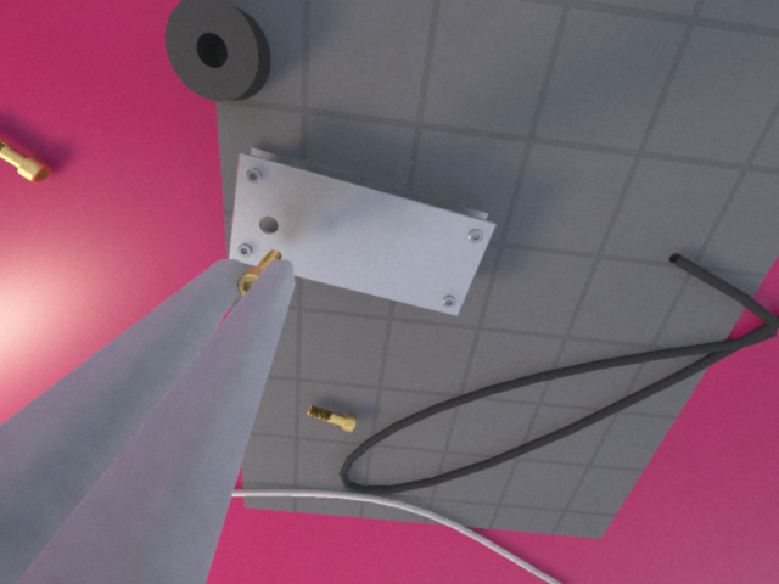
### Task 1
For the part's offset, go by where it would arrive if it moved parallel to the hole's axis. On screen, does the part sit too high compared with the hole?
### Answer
No

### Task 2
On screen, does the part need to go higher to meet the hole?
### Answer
Yes

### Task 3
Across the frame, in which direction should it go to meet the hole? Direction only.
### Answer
left

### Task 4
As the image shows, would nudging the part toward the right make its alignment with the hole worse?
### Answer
Yes
